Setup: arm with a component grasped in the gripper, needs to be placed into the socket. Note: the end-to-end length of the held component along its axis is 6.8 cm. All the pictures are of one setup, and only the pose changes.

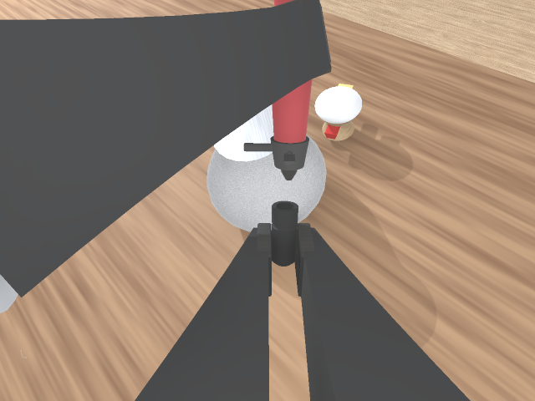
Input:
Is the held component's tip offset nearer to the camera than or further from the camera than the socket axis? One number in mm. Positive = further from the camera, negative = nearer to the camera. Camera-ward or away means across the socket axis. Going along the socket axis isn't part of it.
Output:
1.2
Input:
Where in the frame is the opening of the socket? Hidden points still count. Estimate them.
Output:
[285, 206]
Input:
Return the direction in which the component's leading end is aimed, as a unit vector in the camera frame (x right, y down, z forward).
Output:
[0.01, 0.90, 0.44]
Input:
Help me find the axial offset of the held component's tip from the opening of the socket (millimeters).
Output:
10.0 mm

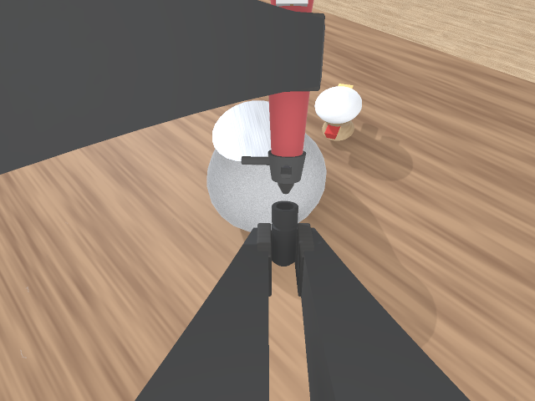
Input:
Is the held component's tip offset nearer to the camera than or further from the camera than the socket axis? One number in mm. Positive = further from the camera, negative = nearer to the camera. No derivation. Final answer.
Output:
0.0
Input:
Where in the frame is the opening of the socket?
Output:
[285, 206]
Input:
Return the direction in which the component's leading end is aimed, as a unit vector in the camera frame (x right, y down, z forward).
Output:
[-0.01, 0.92, 0.39]
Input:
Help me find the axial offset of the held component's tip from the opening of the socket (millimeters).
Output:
5.2 mm

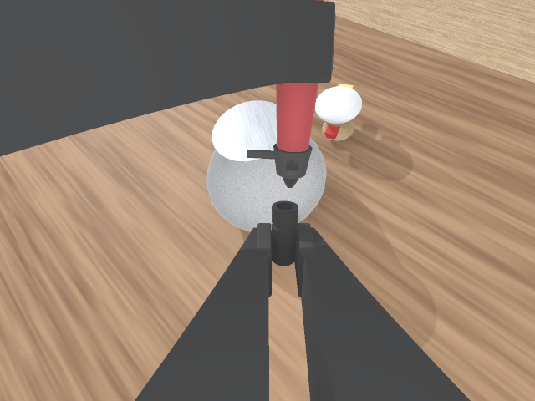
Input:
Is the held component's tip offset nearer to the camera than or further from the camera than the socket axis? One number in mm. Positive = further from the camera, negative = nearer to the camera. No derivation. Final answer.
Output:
1.1
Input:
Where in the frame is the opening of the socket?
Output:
[285, 206]
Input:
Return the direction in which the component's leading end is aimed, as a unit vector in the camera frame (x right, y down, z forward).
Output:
[-0.03, 0.89, 0.46]
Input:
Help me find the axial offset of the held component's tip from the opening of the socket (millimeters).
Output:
7.2 mm

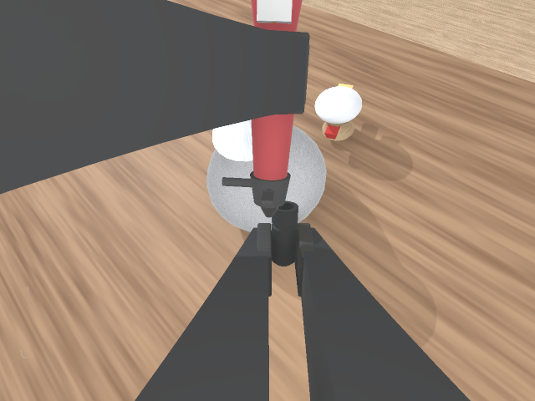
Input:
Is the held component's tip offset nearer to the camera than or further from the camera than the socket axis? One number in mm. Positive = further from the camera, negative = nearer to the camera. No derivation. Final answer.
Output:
-9.0
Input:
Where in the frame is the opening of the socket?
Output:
[285, 206]
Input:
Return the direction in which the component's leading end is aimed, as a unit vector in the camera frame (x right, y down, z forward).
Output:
[-0.03, 0.92, 0.39]
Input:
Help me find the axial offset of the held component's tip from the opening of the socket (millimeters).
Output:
0.2 mm

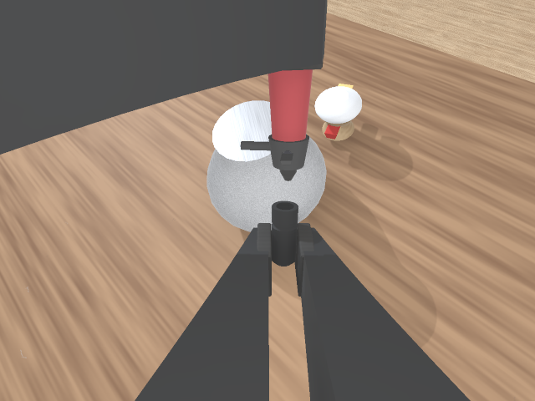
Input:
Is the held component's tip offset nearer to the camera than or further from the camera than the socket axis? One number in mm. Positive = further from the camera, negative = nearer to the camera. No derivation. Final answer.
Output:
-4.0
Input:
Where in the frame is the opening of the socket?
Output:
[285, 206]
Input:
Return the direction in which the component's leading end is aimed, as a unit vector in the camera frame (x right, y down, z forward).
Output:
[0.01, 0.90, 0.44]
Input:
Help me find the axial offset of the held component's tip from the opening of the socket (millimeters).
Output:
11.6 mm

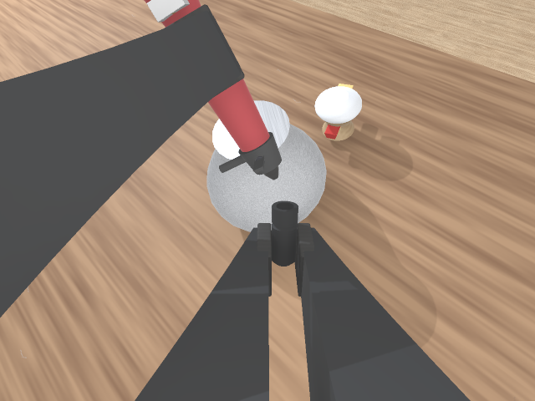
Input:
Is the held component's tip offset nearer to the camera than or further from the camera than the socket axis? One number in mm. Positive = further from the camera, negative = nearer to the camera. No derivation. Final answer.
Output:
0.6
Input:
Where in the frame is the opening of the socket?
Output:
[285, 206]
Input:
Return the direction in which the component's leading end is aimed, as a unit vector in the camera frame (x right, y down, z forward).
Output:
[0.46, 0.76, 0.45]
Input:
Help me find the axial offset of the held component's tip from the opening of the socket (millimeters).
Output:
10.6 mm

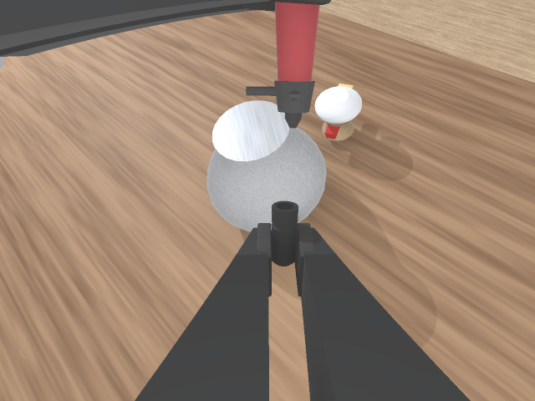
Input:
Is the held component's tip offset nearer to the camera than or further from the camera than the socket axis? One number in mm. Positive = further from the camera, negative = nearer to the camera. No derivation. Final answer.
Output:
2.1
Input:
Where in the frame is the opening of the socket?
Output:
[285, 206]
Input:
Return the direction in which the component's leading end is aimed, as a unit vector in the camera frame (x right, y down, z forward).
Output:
[-0.01, 0.93, 0.36]
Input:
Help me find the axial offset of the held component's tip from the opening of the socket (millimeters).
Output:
28.0 mm

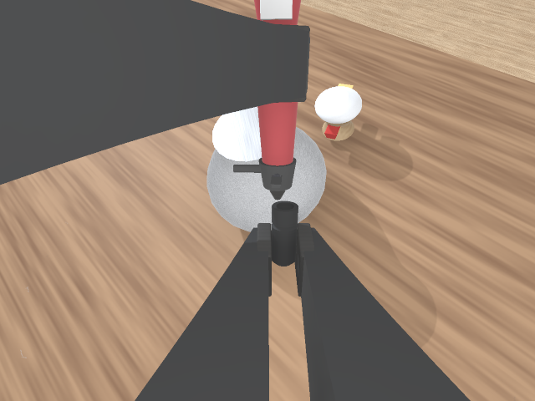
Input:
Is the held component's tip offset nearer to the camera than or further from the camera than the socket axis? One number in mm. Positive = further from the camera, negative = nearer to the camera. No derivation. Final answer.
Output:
1.9
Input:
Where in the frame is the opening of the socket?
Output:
[285, 206]
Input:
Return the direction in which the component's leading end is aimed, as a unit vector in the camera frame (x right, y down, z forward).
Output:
[0.01, 0.90, 0.44]
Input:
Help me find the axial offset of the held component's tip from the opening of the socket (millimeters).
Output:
2.1 mm
